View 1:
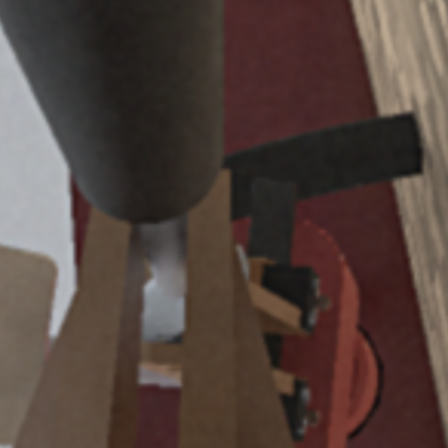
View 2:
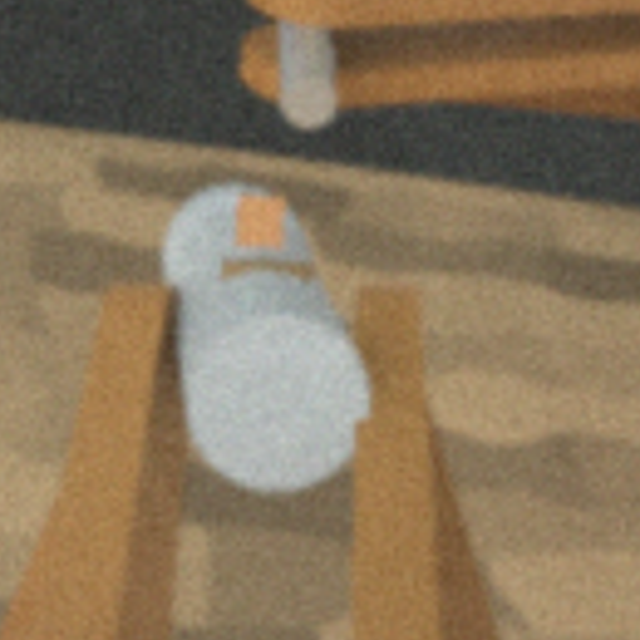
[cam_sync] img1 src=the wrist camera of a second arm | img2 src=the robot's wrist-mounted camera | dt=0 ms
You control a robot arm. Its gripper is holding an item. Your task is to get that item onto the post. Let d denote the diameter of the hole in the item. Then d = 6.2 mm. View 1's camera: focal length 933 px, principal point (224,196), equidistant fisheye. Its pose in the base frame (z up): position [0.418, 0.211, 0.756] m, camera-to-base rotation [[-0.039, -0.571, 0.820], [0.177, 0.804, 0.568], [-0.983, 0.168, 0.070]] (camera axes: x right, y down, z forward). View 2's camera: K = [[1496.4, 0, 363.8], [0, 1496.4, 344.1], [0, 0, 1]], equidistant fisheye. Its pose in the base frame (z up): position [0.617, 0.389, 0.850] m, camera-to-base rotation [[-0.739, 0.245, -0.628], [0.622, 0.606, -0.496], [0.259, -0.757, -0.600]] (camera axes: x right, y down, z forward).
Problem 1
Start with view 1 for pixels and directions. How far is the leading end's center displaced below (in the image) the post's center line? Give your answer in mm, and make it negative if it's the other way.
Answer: -7.1

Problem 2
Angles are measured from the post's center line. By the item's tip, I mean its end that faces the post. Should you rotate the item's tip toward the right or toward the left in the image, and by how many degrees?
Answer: Toward the left, 19°

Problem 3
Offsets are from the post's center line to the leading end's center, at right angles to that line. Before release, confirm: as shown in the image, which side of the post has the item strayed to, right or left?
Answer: Right

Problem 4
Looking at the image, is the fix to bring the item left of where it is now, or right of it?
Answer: The fix is to bring it left.

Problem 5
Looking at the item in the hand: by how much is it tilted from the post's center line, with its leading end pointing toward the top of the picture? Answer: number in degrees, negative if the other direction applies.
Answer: +3

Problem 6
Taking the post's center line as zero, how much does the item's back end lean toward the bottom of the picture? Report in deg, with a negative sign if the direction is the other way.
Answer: +3
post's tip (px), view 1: (176,277)
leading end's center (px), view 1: (212,268)
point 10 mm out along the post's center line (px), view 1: (179,291)
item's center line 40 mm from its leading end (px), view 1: (153,317)
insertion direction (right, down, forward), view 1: [0.00, -0.29, -0.96]
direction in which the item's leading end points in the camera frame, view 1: [0.32, -0.32, -0.89]
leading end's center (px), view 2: (234,254)
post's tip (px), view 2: (308,102)
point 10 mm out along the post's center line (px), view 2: (311,141)
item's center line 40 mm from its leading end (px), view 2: (267,366)
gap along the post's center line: 25.9 mm
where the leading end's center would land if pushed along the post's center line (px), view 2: (238,137)
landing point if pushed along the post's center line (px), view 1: (210,228)
